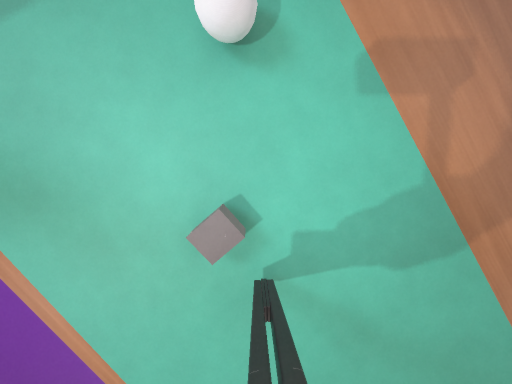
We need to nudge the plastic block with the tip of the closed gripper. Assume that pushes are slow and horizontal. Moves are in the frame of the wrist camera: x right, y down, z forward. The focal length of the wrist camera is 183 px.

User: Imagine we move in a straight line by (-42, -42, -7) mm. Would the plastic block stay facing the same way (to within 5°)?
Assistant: No.

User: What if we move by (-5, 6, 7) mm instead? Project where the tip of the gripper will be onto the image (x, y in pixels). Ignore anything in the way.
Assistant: (258, 287)
